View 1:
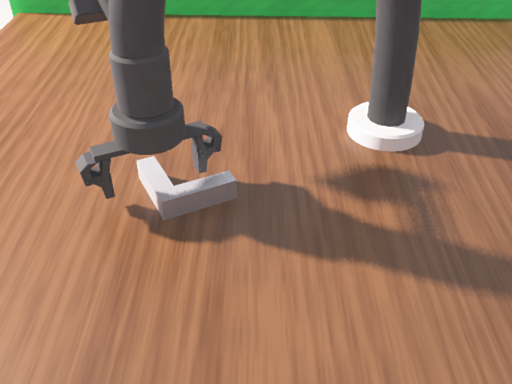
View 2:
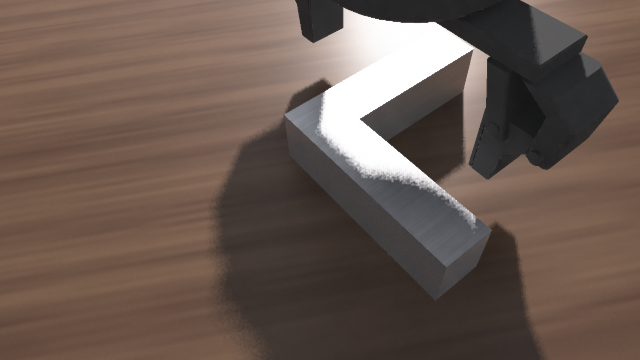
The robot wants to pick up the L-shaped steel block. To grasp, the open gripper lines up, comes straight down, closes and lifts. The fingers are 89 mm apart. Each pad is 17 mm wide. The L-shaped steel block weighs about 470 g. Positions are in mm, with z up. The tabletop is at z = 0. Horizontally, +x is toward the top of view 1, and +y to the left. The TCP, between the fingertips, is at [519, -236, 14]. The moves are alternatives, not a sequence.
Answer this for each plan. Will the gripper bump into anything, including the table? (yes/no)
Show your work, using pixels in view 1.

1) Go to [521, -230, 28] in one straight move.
Path of the gripper's tip: [155, 180] to [148, 168]
Height above the table: 14 mm to 28 mm
Nothing is in the way.
Answer: no

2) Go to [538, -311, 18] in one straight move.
Path of the gripper's tip: [155, 180] to [229, 167]
Height above the table: 14 mm to 18 mm
After 37 mm, a finger hits the L-shaped steel block at [146, 175].
Answer: yes

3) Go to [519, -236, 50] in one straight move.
Path of the gripper's tip: [155, 180] to [151, 151]
Height above the table: 14 mm to 50 mm
Nothing is in the way.
Answer: no

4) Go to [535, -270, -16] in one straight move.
Path of the gripper's tip: [155, 180] to [192, 194]
Height above the table: 14 mm to -16 mm
After 22 mm, a finger hits the table at [209, 172].
Answer: yes

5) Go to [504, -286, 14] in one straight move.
Path of the gripper's tip: [155, 180] to [202, 190]
Height above the table: 14 mm to 14 mm
After 27 mm, a finger hits the L-shaped steel block at [228, 170].
Answer: yes
